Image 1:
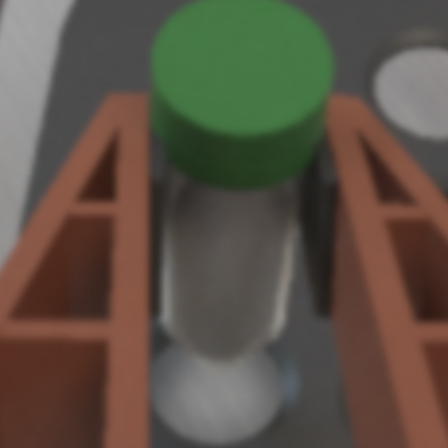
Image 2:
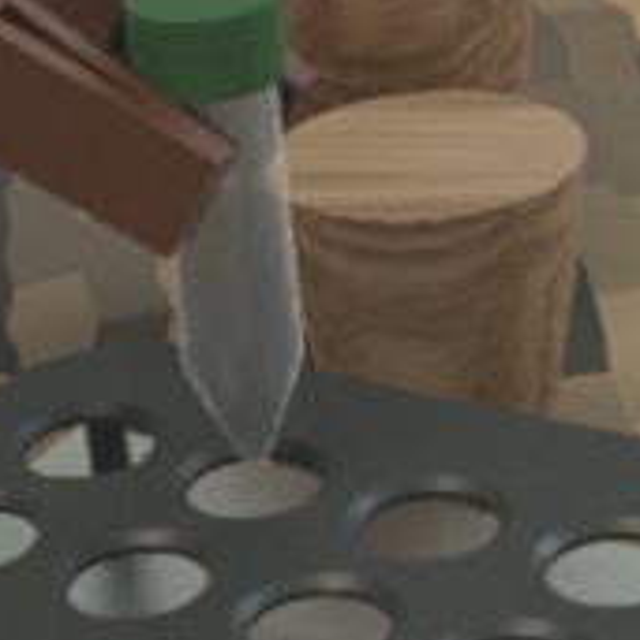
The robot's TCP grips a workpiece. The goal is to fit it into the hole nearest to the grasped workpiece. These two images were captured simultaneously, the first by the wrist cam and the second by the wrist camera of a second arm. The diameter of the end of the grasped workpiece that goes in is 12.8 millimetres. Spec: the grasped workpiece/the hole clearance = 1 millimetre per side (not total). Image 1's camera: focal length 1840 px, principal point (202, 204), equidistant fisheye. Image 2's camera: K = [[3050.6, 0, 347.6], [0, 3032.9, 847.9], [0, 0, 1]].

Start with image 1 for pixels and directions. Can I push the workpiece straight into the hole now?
Yes. It's lined up and straight, so slide it straight in.
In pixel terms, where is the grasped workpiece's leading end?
(217, 362)
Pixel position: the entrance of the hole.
(216, 378)
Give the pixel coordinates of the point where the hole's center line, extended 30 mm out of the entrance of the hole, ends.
(228, 224)
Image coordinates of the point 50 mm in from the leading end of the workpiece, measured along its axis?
(241, 70)
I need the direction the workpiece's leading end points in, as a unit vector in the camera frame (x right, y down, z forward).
[-0.03, 0.57, 0.82]
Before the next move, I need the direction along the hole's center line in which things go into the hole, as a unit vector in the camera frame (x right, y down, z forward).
[-0.03, 0.57, 0.82]
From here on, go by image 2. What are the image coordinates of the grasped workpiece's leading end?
(254, 454)
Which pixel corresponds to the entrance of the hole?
(252, 476)
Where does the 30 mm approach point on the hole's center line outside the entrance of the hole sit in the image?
(223, 218)
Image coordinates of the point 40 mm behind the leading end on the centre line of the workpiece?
(213, 101)
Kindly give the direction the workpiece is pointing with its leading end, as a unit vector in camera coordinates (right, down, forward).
[0.08, 0.81, 0.58]
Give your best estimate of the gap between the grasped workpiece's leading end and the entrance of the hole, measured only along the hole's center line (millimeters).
3 mm
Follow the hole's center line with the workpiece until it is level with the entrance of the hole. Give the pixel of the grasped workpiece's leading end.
(256, 476)
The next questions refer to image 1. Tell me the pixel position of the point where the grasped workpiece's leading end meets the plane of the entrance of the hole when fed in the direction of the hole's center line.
(216, 374)
